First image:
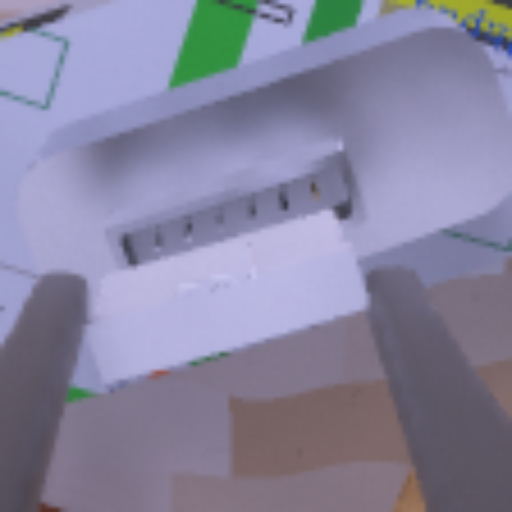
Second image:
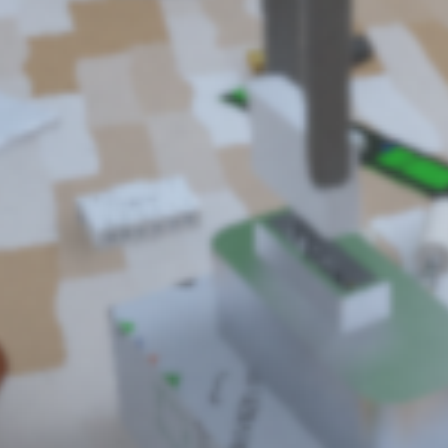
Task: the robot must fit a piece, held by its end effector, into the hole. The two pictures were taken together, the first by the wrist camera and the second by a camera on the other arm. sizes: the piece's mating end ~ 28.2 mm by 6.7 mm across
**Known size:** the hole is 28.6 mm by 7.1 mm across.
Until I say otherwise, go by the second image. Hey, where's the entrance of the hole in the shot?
(319, 248)
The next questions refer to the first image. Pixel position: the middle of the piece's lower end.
(225, 267)
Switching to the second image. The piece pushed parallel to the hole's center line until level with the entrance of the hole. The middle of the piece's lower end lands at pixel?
(305, 246)
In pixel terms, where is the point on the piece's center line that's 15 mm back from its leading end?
(301, 123)
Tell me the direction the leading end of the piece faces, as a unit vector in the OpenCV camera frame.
[0.00, 0.89, 0.46]
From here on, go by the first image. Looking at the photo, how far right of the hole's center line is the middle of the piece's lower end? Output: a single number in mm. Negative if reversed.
-1.5
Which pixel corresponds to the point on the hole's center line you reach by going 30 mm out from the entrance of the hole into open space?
(240, 307)
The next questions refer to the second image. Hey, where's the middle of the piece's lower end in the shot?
(304, 199)
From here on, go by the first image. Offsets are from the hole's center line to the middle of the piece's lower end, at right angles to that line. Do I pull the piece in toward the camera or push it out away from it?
Pull it in toward the camera, 2.2 mm.
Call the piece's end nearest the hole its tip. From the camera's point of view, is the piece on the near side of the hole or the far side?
The far side.
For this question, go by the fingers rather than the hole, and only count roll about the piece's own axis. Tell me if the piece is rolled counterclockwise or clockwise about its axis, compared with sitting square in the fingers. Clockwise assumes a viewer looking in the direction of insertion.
counterclockwise
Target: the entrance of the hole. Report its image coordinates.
(236, 226)
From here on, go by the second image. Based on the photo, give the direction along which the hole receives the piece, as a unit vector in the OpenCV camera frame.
[0.00, 0.89, 0.46]
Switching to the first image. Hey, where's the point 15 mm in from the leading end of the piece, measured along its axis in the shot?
(226, 309)
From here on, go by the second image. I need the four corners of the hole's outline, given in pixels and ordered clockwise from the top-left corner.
(263, 220), (296, 209), (379, 279), (344, 292)
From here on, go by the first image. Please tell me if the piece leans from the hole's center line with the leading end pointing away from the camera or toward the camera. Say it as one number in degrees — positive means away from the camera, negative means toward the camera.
0.0
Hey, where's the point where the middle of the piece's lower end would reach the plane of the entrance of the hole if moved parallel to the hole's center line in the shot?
(225, 244)
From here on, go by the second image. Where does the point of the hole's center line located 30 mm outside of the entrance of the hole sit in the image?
(315, 96)
